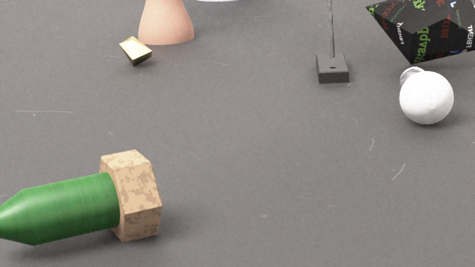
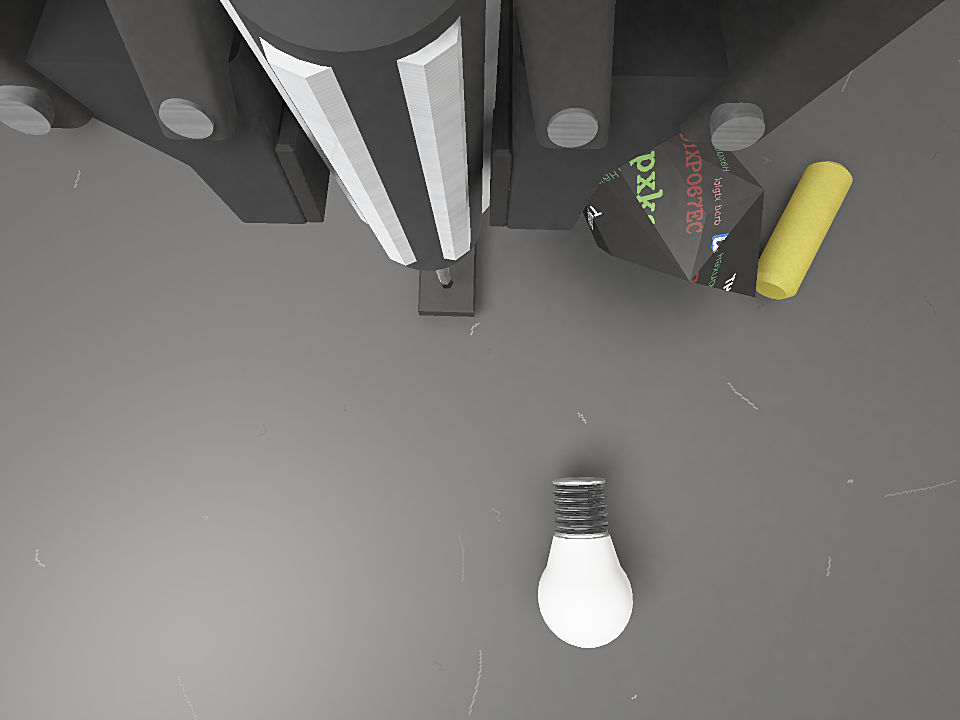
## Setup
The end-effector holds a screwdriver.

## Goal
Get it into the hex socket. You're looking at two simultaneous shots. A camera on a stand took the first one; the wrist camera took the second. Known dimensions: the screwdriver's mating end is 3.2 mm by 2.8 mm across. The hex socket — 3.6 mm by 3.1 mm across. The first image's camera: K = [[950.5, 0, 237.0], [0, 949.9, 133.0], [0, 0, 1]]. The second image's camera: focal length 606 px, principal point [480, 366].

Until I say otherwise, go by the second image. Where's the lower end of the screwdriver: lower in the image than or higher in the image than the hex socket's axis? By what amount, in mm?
Lower, 0.6 mm
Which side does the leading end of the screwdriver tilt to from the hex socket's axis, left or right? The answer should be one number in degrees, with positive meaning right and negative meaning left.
2
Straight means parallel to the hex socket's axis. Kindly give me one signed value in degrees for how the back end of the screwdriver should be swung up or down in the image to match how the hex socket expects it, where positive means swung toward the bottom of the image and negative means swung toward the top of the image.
-4°
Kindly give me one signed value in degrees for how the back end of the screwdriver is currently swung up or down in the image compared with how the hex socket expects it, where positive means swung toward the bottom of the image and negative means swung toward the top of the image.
+4°
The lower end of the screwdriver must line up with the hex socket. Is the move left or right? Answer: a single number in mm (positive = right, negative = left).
0.4
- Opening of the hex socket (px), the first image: [332, 67]
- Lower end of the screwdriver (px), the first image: [331, 57]
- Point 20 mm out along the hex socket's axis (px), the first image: [331, 30]
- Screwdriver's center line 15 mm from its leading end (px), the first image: [330, 29]
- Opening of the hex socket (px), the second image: [447, 282]
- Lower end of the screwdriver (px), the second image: [445, 279]
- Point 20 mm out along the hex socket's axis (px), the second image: [445, 261]
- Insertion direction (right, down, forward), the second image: [-0.04, 0.12, 0.99]
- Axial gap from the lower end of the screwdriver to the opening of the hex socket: 5.8 mm
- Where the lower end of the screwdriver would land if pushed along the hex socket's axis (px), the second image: [445, 284]
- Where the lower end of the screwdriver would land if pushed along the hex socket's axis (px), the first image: [332, 68]
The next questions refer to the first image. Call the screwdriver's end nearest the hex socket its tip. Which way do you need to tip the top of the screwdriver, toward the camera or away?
away
